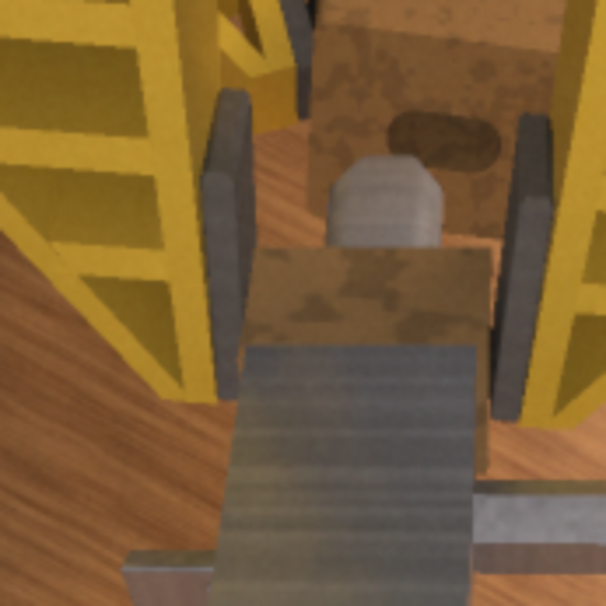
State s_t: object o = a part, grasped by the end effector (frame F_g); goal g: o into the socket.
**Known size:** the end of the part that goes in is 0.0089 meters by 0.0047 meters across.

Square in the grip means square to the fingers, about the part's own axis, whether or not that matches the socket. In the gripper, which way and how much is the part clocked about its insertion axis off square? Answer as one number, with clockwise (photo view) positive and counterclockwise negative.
-6°
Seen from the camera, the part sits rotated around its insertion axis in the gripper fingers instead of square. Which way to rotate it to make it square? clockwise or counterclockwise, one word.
clockwise
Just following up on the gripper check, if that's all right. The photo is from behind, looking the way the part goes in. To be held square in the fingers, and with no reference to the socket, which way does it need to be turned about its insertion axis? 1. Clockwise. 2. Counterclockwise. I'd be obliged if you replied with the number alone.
1
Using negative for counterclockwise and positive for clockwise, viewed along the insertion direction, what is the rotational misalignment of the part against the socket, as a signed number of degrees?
-9°
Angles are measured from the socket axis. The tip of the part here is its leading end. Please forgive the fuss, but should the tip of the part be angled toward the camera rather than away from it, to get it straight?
Yes
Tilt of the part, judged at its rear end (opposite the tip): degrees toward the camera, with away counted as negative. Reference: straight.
2°
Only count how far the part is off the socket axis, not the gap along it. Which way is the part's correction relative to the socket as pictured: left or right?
Right
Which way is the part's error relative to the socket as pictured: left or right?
Left
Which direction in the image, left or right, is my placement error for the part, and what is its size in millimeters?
Left, 4 mm
